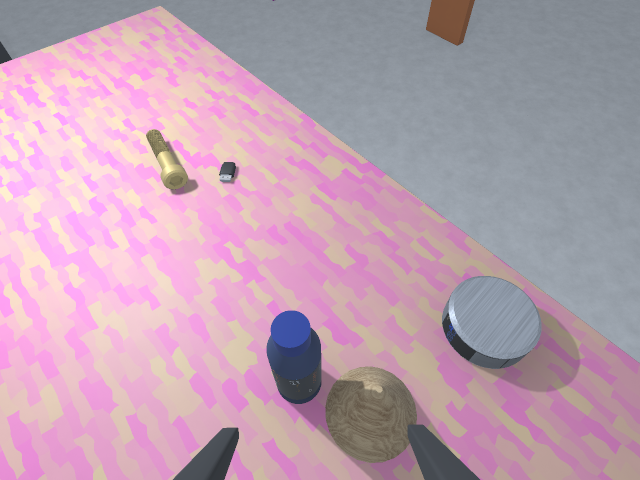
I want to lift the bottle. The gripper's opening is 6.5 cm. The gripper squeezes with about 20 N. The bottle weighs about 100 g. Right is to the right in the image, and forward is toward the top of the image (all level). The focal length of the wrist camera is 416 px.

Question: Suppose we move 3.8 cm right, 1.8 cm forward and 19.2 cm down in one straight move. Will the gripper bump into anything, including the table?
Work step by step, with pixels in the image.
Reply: Path of the gripper's tip: (323, 432) to (372, 457)
Height above the table: 21.9 cm to 2.7 cm
Nothing is in the way.
Answer: No.
